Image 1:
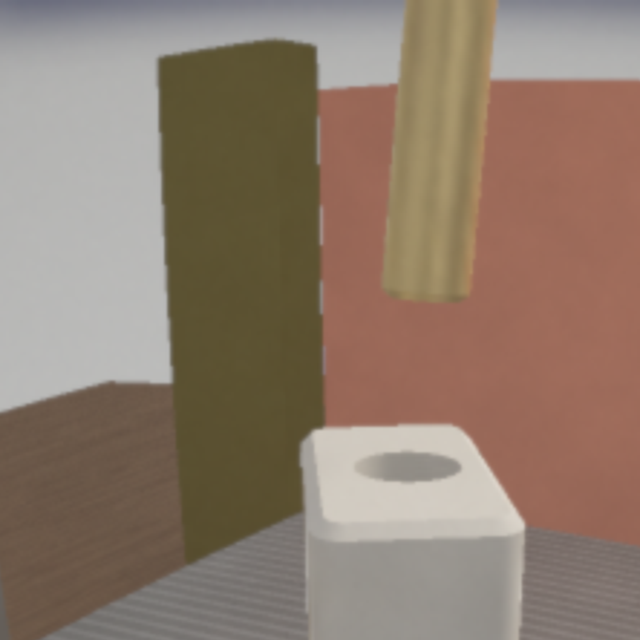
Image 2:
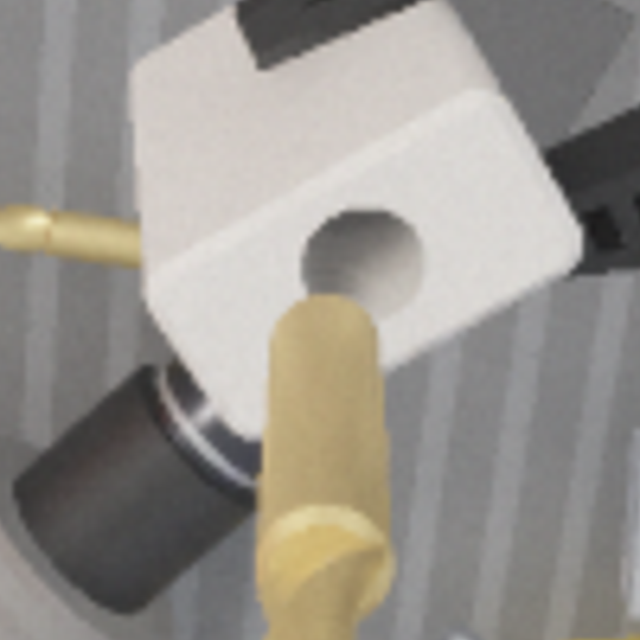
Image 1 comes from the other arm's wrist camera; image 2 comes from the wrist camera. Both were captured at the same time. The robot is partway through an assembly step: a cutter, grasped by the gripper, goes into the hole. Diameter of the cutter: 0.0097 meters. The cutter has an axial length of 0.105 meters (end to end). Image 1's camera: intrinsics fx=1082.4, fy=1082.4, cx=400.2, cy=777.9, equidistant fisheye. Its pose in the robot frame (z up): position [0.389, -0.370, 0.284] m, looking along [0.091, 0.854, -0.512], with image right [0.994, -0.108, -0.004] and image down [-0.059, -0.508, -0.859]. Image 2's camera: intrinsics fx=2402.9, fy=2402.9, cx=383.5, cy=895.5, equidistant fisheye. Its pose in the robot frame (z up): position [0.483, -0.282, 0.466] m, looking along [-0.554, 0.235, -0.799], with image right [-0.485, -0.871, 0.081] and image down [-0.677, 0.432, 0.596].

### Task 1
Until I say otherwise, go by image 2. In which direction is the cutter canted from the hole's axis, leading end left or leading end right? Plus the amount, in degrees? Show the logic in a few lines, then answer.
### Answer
Leading end at (325, 342)
50 mm back along its center line: (323, 590)
If it were straight, that would be at (392, 616)
The difference has a component of 59.0 px left
At about 14.5 px/mm, that's 59.0 / 14.5 = 4.1 mm
Its rear end leans asin(4.1 / 50) = 5° that way, so its leading end points right
Final answer: 5° right
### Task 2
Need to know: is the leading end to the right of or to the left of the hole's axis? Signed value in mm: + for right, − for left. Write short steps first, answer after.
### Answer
Leading end at (325, 342), hole at (363, 266)
Gap along the axis ≈ 18.1 mm
Pushed straight in, it lands at (307, 270)
Its miss has a component of 55.6 px left
Scale that way ≈ 10.63 px/mm
Offset = 55.6 / 10.63 = 5.2 mm
Final answer: -5.2
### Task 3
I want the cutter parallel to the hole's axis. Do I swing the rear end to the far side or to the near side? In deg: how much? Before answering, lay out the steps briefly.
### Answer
Leading end at (325, 342)
50 mm back along its center line: (323, 590)
If it were straight, that would be at (392, 616)
The difference has a component of 42.0 px to the near side
At about 12.64 px/mm, that's 42.0 / 12.64 = 3.3 mm
Its rear end leans asin(3.3 / 50) = 4° that way, so its leading end points to the far side
Final answer: 4° to the far side
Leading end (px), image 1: (425, 299)
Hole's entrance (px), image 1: (407, 466)
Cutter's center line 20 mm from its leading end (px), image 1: (440, 123)
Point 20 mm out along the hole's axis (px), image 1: (408, 287)
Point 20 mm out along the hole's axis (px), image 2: (388, 346)
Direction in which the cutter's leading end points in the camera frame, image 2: [-0.02, -0.55, 0.84]
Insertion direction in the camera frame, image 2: [-0.12, -0.58, 0.81]
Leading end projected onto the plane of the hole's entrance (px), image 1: (423, 454)
